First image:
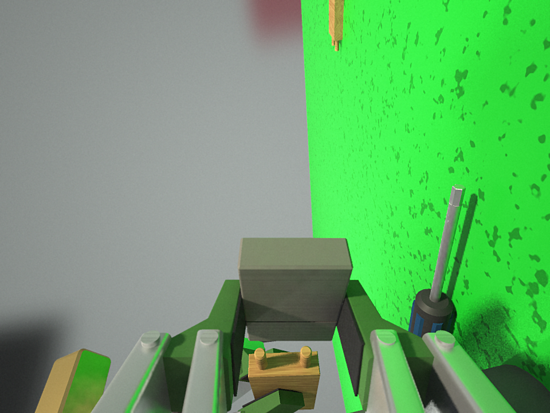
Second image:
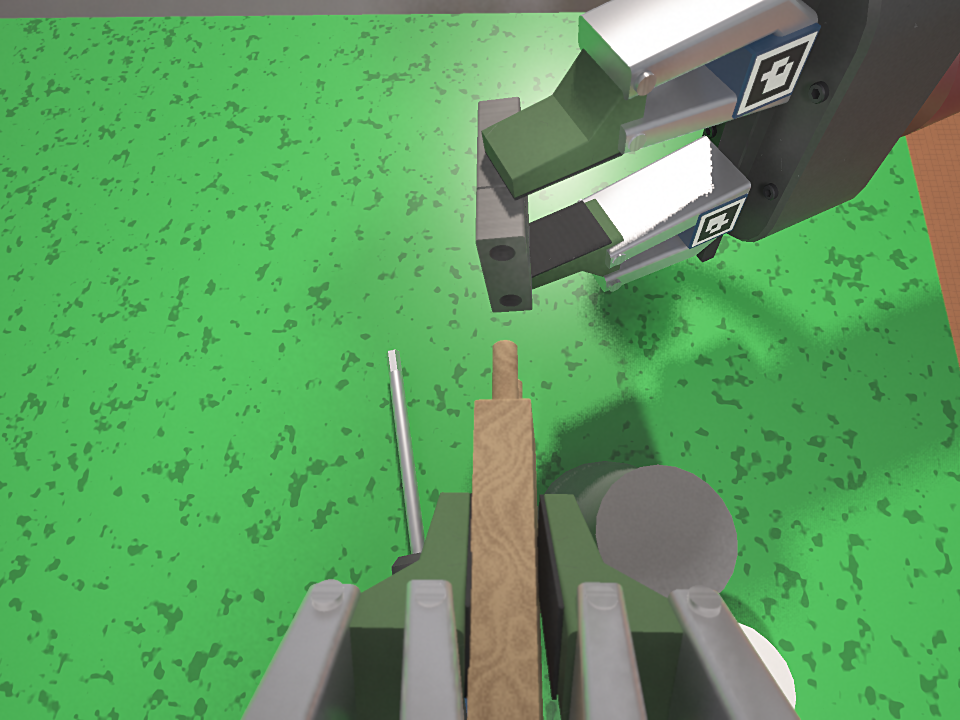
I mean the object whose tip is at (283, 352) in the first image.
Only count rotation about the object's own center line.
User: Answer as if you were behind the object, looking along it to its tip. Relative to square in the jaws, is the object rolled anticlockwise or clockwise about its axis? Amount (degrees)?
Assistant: anticlockwise, 7°
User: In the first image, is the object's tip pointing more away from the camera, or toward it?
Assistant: toward
